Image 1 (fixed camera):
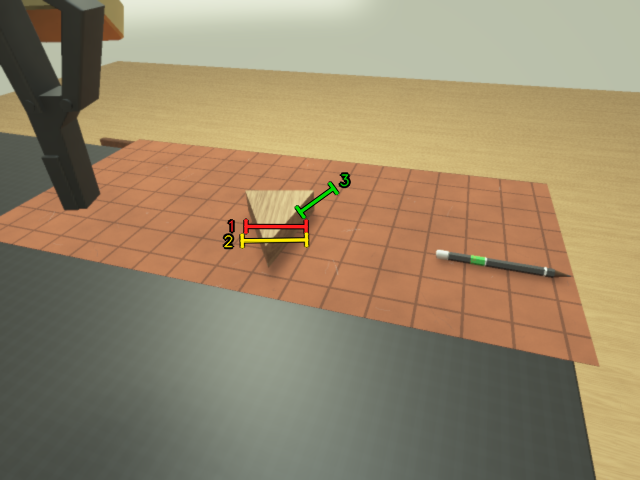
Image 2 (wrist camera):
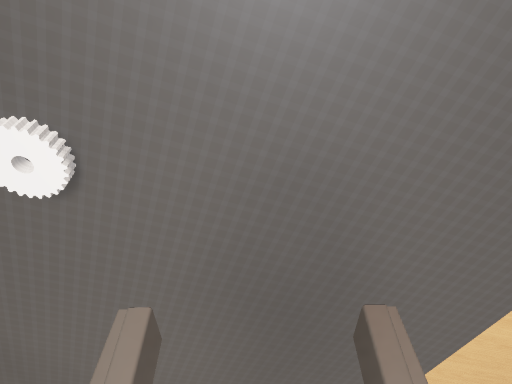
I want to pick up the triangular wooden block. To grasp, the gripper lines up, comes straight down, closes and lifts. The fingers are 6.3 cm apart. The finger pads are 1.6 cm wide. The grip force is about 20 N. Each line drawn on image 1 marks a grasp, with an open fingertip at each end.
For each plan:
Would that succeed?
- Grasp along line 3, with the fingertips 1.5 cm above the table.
No
